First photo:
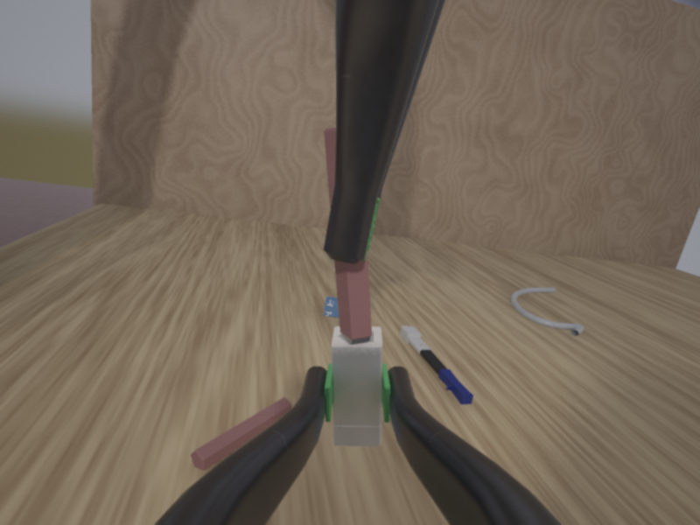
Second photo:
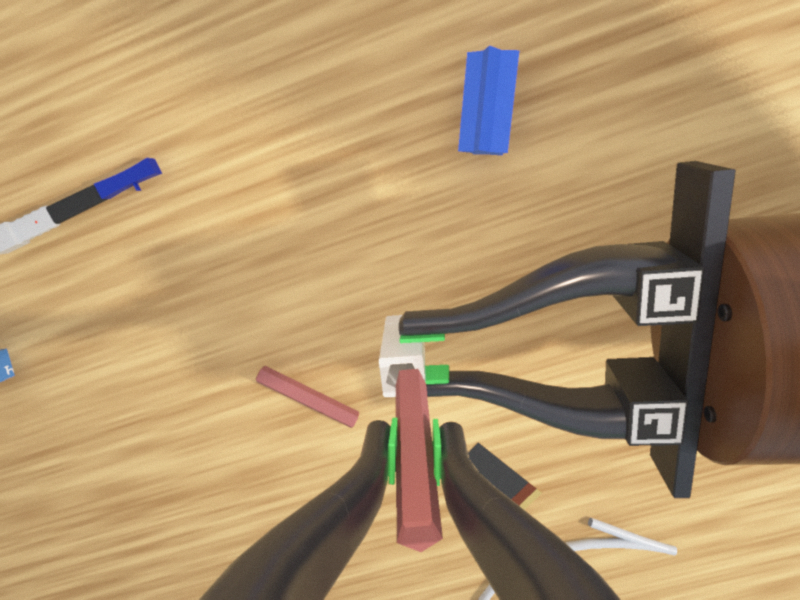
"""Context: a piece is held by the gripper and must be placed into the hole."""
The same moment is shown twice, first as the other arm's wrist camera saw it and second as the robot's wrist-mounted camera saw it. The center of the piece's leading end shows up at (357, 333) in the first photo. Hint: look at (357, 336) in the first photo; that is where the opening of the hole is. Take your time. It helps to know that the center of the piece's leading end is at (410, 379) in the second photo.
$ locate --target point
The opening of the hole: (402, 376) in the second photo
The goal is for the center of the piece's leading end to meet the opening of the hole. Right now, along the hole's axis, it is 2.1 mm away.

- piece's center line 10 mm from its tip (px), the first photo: (355, 302)
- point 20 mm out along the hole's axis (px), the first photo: (357, 272)
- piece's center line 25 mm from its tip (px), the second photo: (413, 431)
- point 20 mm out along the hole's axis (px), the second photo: (400, 413)
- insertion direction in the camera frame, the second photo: [0.04, -0.37, 0.93]
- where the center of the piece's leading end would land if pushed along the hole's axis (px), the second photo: (410, 375)
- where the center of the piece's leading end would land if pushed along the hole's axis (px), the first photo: (357, 339)
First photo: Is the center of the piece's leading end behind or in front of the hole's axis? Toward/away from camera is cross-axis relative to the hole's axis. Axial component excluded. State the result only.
in front
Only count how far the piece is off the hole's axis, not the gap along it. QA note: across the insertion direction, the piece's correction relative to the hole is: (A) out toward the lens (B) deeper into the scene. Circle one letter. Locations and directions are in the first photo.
B
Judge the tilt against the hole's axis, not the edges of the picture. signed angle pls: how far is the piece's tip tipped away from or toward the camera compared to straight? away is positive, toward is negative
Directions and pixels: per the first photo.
+3°
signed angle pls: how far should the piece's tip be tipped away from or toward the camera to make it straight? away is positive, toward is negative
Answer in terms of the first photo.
-3°
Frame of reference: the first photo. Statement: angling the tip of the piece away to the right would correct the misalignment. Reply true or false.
false
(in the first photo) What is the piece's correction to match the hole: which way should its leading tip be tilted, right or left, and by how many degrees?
Left, 3 degrees
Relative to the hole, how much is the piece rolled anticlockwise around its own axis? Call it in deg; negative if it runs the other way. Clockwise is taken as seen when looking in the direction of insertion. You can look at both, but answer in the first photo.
1
